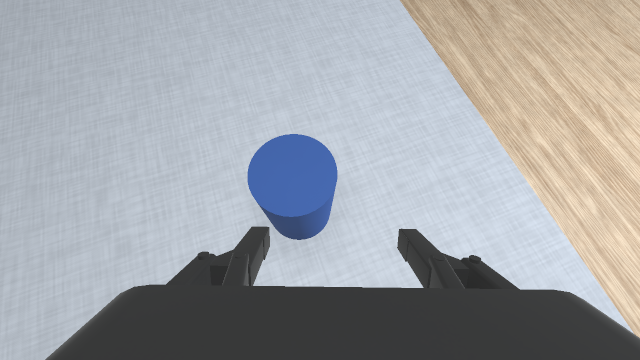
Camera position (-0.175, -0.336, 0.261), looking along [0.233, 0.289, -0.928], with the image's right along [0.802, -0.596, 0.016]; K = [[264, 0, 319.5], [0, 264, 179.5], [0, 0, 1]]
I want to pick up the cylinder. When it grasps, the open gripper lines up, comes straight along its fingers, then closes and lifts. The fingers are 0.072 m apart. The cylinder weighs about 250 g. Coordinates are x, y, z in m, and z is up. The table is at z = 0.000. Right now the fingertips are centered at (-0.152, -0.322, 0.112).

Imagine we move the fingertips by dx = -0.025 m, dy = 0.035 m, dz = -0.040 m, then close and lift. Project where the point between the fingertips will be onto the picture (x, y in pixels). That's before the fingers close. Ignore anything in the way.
(273, 227)

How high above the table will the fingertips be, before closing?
0.072 m

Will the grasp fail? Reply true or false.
true

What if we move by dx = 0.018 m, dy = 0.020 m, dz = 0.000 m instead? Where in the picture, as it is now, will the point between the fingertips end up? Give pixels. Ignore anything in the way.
(336, 192)

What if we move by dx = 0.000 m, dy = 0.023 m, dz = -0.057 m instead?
(311, 225)

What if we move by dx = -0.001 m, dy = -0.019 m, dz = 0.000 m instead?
(353, 266)

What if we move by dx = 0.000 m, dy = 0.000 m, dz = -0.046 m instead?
(329, 248)
